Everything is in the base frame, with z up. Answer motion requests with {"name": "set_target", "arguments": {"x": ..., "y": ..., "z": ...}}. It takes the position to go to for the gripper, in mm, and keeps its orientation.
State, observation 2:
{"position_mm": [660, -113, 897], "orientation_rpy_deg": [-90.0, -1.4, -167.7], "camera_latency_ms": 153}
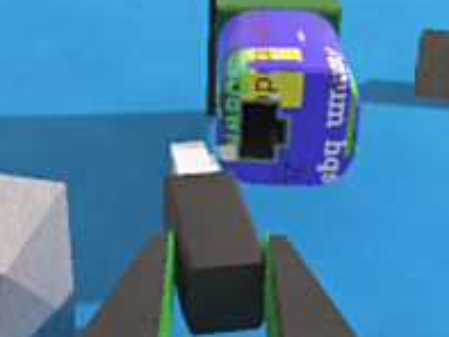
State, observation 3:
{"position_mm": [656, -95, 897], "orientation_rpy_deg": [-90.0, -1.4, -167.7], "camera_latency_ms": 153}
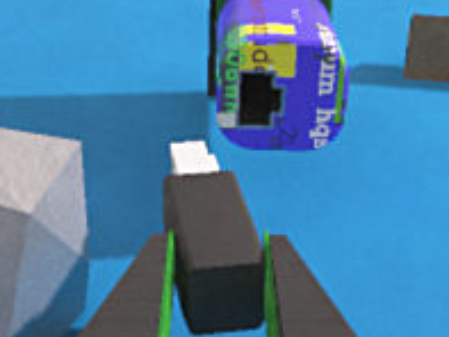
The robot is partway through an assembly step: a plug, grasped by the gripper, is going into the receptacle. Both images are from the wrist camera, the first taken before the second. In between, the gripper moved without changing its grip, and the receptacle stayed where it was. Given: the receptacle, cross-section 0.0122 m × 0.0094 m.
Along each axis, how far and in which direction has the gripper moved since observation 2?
[-4, 18, 0]
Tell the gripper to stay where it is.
{"name": "set_target", "arguments": {"x": 656, "y": -95, "z": 897}}
